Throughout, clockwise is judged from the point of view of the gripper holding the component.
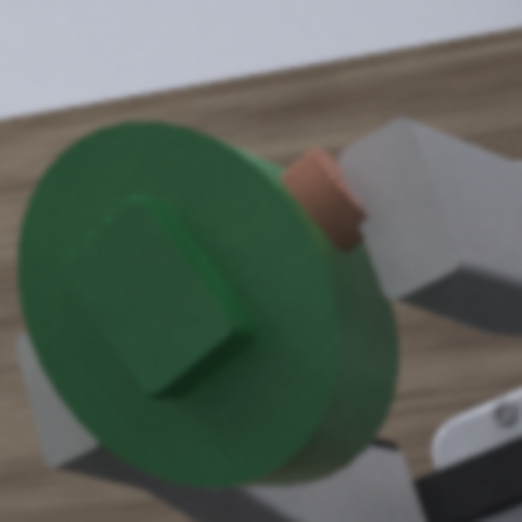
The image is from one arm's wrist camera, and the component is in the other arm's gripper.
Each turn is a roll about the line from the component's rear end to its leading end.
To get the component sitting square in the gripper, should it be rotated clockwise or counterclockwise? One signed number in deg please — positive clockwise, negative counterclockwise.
-14.3
